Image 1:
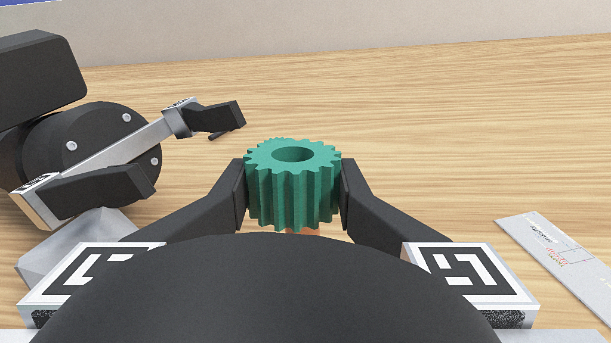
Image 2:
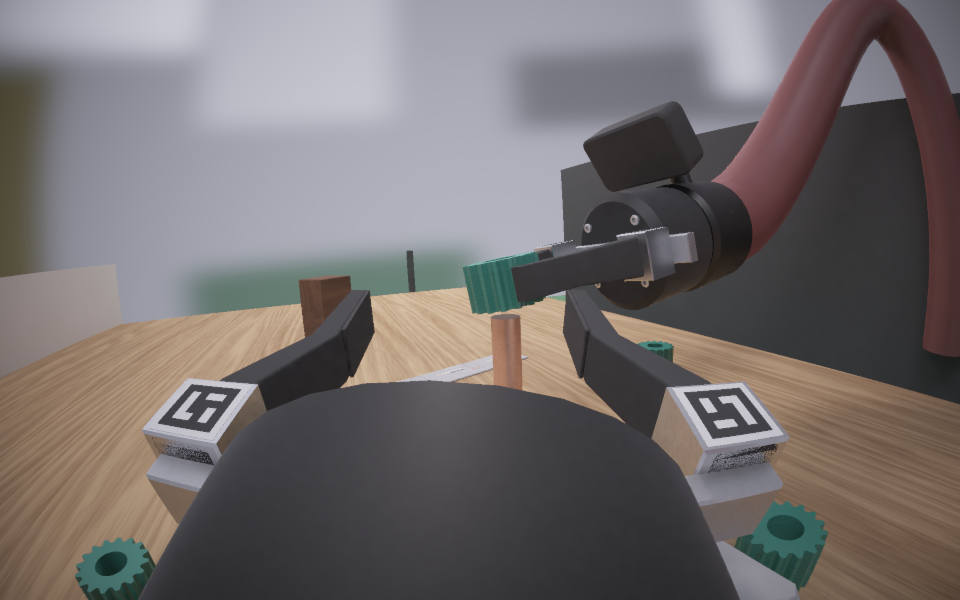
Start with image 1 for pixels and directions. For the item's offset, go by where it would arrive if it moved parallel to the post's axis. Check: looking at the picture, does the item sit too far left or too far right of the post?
Too far left

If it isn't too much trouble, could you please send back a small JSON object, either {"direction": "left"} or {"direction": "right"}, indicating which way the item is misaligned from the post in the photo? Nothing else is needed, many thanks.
{"direction": "left"}

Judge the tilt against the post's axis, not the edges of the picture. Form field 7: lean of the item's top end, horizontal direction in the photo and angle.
Right, 6°

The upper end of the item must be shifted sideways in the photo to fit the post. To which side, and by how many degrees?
Left, 6°

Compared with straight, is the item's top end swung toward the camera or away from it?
The top end is swung away from the camera.

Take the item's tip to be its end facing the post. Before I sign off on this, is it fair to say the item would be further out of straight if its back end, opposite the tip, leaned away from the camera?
Yes

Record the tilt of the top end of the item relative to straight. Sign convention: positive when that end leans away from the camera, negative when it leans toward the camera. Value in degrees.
7°
